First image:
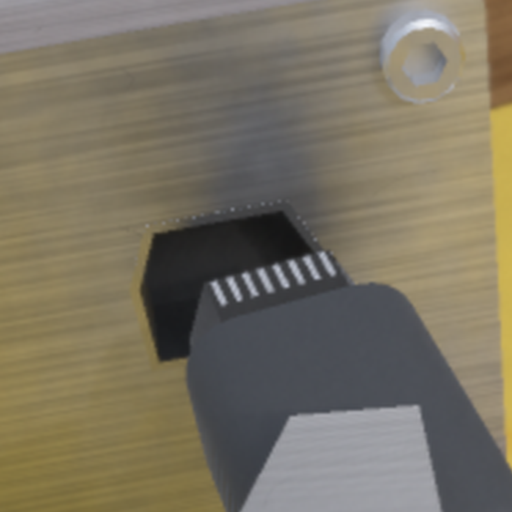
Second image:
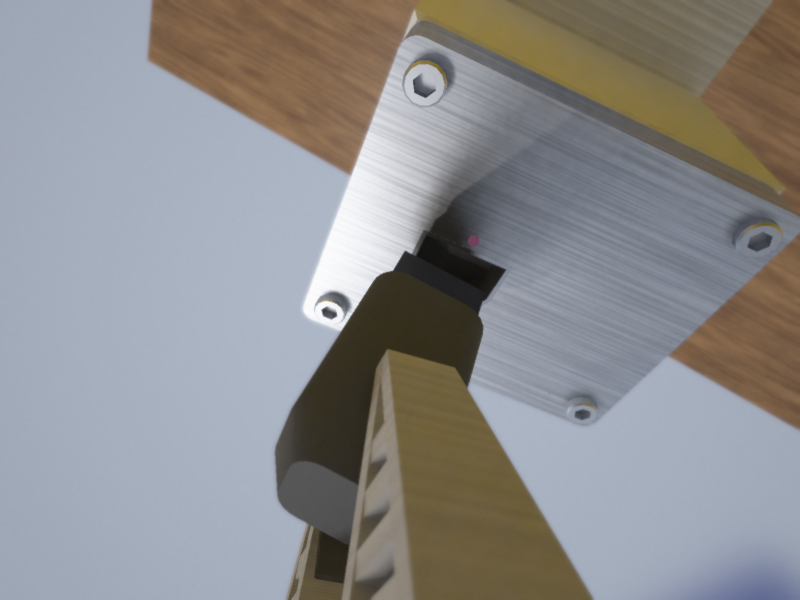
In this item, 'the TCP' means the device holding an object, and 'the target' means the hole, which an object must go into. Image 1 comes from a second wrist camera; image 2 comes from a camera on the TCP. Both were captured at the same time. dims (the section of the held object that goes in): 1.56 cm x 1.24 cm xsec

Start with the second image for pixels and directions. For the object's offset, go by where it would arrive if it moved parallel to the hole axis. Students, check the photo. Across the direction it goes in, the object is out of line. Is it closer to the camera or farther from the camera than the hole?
Closer
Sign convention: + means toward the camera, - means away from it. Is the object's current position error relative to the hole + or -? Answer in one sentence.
The error is +.
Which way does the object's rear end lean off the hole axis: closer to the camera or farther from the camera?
closer
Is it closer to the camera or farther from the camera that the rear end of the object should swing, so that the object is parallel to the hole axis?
farther
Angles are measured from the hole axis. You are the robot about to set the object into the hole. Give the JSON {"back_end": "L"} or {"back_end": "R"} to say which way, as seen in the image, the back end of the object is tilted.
{"back_end": "L"}
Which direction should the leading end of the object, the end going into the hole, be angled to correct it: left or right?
left
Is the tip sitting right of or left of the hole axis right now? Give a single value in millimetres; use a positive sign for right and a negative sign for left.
-3.3
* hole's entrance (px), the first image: (232,286)
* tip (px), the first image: (278,326)
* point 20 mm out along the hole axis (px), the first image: (255,424)
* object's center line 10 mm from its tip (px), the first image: (310,392)
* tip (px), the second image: (430,296)
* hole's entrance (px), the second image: (451,278)
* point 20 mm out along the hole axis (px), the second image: (442,349)
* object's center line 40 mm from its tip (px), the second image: (349,475)
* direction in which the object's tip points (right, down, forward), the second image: [0.29, -0.54, 0.79]
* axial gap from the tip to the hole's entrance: 7.6 mm
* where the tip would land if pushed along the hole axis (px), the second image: (434,272)
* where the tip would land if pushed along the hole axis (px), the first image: (268,278)
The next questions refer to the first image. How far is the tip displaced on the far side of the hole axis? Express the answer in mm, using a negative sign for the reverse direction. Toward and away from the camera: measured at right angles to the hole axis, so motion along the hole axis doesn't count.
-0.3
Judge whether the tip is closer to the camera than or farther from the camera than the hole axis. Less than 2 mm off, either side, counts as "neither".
neither
